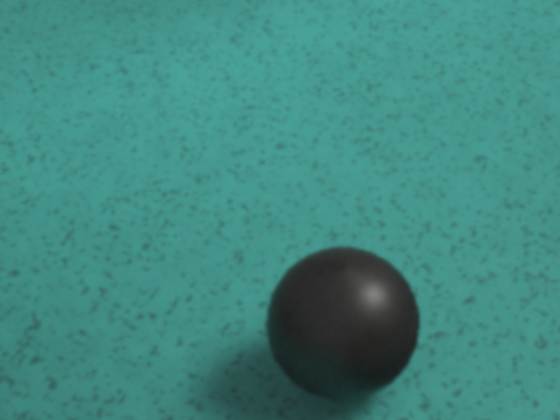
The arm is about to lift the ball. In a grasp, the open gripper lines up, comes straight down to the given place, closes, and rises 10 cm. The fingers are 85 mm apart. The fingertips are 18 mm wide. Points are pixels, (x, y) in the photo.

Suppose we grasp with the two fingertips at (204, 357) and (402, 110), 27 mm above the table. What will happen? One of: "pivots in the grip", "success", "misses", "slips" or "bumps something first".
slips
